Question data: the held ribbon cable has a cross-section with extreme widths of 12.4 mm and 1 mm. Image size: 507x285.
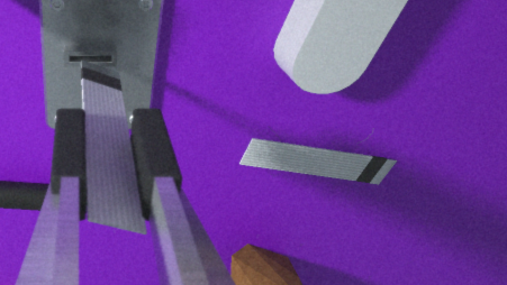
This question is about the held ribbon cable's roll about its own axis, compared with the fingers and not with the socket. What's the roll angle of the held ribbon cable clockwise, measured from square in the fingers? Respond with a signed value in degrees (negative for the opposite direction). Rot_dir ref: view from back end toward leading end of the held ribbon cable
22

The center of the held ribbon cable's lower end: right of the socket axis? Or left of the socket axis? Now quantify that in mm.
2.7 mm right

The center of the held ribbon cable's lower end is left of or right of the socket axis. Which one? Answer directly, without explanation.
Right

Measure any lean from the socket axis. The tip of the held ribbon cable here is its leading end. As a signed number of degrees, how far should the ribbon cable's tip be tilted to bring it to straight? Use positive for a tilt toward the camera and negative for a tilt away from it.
-6°

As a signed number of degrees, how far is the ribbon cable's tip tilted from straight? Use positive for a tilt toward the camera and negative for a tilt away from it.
+6°

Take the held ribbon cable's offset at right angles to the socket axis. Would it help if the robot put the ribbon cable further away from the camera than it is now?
No

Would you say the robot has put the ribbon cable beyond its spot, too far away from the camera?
Yes

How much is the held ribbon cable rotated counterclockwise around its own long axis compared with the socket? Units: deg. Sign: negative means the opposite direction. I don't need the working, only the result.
-22

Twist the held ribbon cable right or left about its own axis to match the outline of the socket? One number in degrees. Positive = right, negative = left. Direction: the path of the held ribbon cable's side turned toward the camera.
-22

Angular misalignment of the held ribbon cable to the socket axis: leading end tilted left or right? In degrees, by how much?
1 degree left
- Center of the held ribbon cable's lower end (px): [99, 67]
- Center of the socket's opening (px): [90, 59]
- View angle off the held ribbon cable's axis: 32 degrees
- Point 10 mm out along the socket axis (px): [91, 73]
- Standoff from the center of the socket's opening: 2.4 mm
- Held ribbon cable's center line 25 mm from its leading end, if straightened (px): [104, 110]
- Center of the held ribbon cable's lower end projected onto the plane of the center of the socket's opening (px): [99, 64]
